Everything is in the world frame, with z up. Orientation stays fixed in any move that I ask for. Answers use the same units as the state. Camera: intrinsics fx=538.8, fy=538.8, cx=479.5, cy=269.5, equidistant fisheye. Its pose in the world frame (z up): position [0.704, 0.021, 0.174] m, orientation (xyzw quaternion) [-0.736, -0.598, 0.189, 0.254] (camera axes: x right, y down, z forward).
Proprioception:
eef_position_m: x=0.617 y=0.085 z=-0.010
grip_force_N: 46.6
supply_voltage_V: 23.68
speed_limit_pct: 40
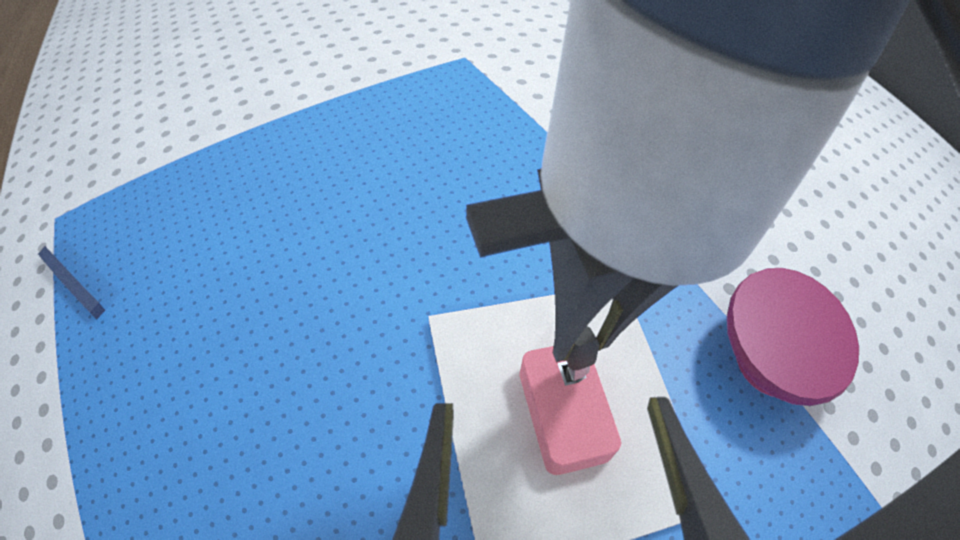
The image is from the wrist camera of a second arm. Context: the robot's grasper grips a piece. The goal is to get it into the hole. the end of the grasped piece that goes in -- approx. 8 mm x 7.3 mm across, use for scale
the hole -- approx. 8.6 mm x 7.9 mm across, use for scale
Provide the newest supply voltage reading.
23.68 V
